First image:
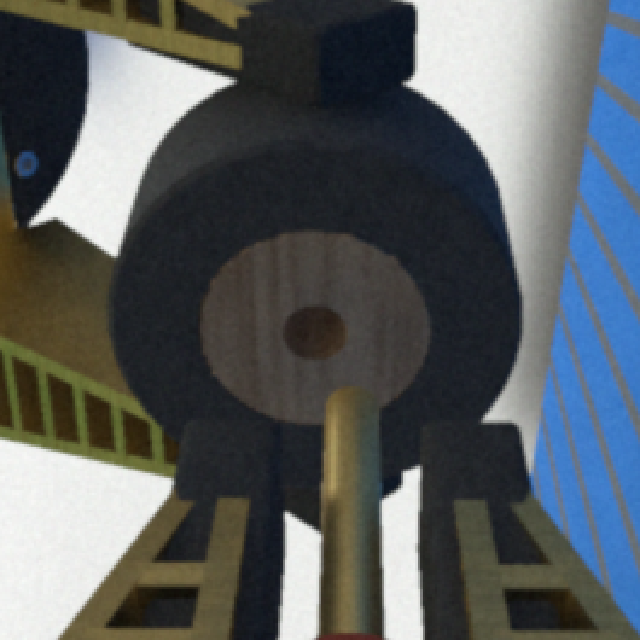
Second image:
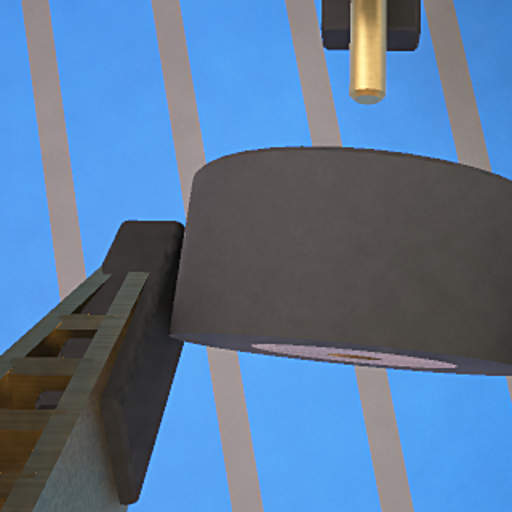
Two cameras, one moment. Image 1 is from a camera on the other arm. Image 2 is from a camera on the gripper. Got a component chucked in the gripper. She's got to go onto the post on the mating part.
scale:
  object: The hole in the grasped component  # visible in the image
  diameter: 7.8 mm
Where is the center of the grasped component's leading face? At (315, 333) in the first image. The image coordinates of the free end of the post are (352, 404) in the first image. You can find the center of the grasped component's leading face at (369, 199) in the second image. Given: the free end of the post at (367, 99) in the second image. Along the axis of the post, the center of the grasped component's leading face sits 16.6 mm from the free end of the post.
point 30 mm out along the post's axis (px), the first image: (353, 280)
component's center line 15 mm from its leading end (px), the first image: (317, 269)
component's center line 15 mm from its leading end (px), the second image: (359, 305)
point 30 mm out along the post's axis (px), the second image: (364, 297)
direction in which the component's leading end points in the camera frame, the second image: [0.10, -0.96, 0.25]
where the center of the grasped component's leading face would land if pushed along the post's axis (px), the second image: (371, 89)
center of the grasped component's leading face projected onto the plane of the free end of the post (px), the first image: (310, 408)

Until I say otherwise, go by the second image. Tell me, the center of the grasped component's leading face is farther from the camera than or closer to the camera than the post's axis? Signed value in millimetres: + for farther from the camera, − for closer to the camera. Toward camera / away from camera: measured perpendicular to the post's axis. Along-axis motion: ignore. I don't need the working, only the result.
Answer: -4.5

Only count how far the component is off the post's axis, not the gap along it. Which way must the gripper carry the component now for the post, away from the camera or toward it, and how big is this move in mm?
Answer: Away from the camera, 4.5 mm.

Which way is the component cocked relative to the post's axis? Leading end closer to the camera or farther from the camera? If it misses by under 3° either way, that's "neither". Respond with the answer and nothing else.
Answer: neither

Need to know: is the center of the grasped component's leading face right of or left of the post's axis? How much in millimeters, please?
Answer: 0.5 mm right

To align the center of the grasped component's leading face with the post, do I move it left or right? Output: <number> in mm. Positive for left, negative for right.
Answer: 0.5
